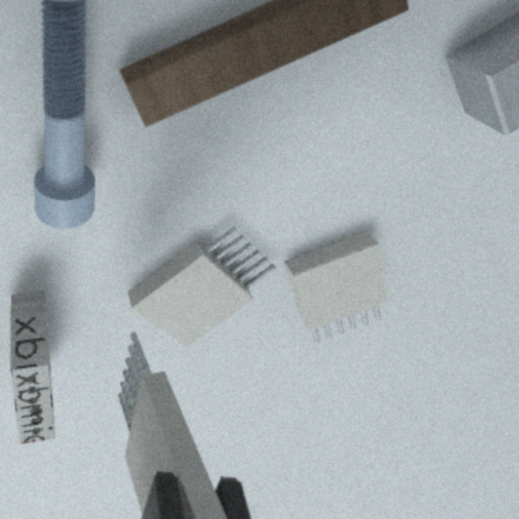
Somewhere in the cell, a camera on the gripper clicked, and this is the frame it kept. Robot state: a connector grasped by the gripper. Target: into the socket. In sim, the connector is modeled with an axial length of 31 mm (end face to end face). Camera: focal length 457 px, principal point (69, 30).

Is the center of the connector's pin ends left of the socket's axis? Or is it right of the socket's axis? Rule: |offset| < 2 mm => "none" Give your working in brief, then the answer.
Tip at (126, 365), socket at (34, 406)
Gap along the axis ≈ 1.5 mm
Pushed straight in, it lands at (125, 358)
Its miss has a component of 96.4 px right
Scale that way ≈ 4.69 px/mm
Offset = 96.4 / 4.69 = 20.6 mm
Answer: right
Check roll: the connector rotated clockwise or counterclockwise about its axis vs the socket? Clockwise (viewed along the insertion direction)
clockwise
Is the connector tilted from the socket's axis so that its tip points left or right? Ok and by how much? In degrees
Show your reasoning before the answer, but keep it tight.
Tip at (126, 365)
10 mm back along its center line: (145, 418)
If it were straight, that would be at (138, 420)
The difference has a component of 6.7 px right
At about 5.28 px/mm, that's 6.7 / 5.28 = 1.3 mm
Its tail end leans asin(1.3 / 10) = 7° that way, so its tip points left
Answer: left, 7°
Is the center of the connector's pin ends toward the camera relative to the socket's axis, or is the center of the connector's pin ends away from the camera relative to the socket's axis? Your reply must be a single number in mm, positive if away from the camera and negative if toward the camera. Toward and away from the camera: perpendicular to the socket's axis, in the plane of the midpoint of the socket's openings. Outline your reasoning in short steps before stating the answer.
Tip at (126, 365), socket at (34, 406)
Gap along the axis ≈ 1.5 mm
Pushed straight in, it lands at (125, 358)
Its miss has a component of 31.6 px toward the camera
Scale that way ≈ 3.06 px/mm
Offset = 31.6 / 3.06 = 10.3 mm
Answer: -10.3
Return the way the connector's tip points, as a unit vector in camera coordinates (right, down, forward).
[-0.23, -0.33, 0.92]
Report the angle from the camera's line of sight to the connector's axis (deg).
59°
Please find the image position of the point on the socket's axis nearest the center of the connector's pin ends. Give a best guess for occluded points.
(34, 414)
